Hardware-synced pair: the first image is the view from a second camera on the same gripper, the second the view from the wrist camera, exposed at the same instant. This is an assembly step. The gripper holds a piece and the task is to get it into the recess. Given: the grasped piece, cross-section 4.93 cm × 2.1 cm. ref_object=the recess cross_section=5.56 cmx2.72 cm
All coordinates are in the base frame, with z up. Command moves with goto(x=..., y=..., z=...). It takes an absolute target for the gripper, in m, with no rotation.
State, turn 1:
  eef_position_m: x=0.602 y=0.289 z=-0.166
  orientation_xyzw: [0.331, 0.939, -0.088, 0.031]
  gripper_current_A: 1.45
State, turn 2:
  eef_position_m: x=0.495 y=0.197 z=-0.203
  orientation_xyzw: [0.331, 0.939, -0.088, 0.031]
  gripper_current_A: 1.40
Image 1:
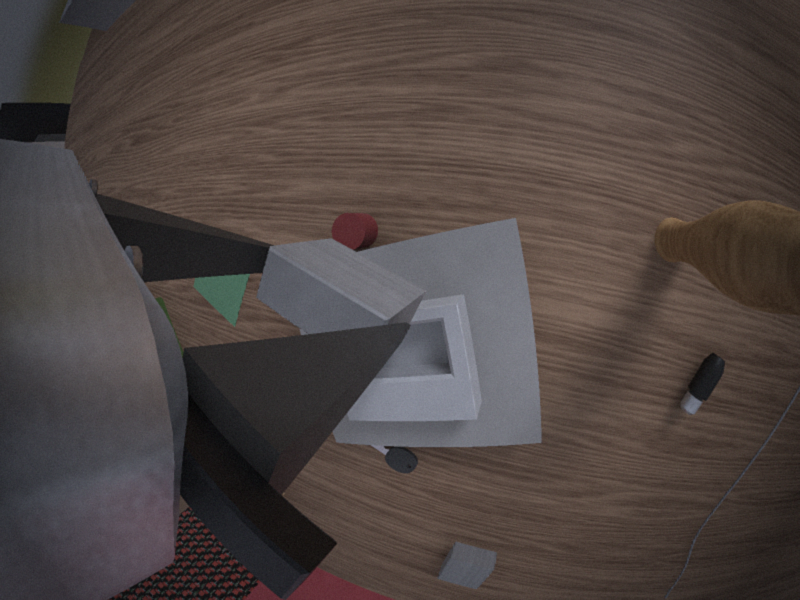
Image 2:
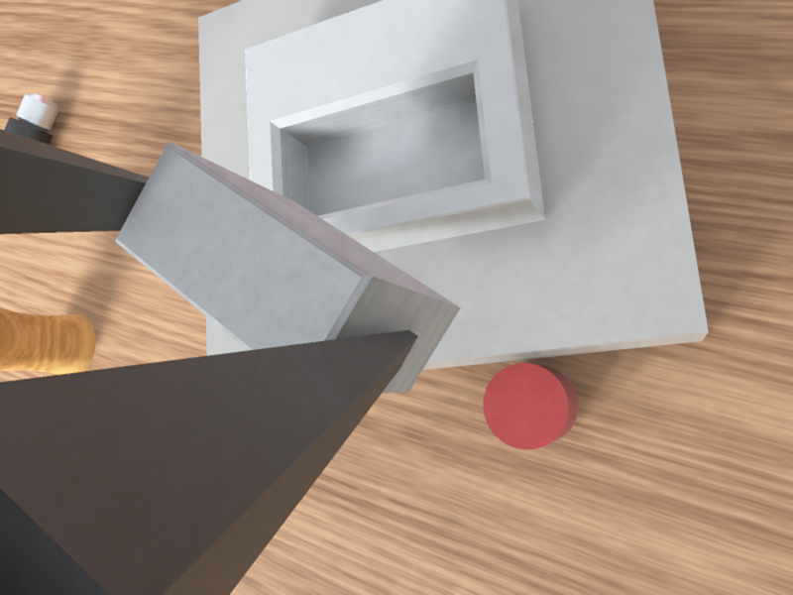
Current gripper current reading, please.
1.40 A
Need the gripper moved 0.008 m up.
goto(x=0.495, y=0.197, z=-0.195)
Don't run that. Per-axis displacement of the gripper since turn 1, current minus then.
x=-0.107 y=-0.092 z=-0.037
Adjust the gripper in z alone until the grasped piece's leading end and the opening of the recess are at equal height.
goto(x=0.495, y=0.197, z=-0.214)
